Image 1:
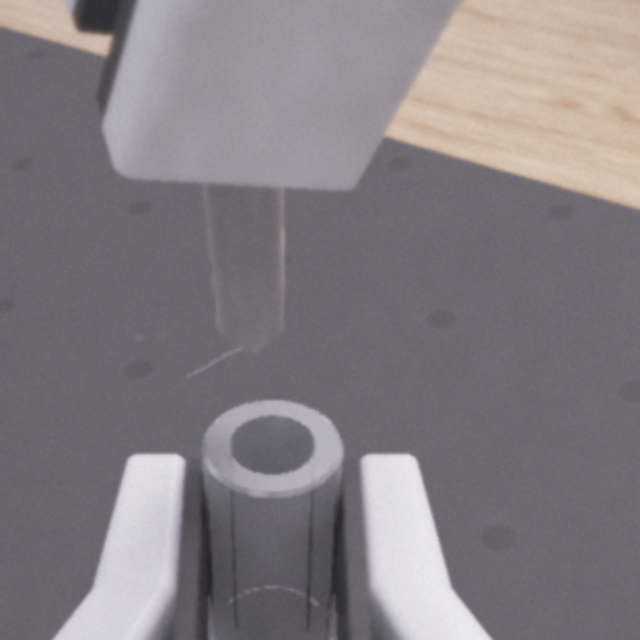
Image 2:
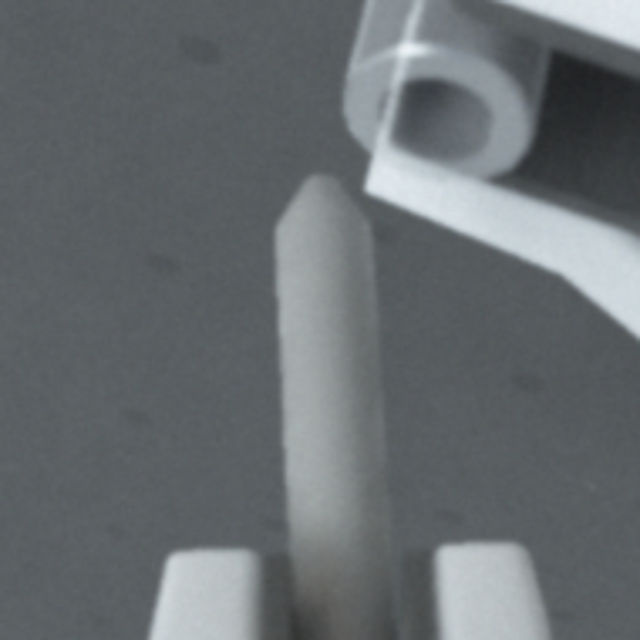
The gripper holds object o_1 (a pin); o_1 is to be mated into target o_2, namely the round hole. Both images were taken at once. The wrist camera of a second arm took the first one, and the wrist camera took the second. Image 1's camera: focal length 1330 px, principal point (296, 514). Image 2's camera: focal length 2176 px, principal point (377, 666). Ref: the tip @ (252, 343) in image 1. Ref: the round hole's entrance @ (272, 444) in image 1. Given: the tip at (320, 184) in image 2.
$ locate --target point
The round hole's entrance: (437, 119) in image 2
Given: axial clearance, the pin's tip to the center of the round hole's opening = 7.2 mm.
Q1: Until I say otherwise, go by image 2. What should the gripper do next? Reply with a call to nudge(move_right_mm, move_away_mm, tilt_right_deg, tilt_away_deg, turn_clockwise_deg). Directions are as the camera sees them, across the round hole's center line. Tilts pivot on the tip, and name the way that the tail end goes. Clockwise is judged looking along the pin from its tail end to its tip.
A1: nudge(6.8, -1.1, -14, -3, 0)
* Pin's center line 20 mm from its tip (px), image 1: (243, 201)
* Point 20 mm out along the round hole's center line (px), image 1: (272, 276)
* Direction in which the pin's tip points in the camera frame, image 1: [0.01, 0.48, 0.88]
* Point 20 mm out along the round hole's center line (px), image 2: (385, 346)
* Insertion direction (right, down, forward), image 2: [0.18, -0.87, 0.46]
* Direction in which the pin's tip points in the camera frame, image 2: [-0.06, -0.92, 0.39]
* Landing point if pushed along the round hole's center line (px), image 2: (340, 106)
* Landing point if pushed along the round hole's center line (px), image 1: (253, 399)

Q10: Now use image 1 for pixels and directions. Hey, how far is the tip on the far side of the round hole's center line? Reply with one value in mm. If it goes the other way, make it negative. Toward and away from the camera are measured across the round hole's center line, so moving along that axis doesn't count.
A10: 6.7

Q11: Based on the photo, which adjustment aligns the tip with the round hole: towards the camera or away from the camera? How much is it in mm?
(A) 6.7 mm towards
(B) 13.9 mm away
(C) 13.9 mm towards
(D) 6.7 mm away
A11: A
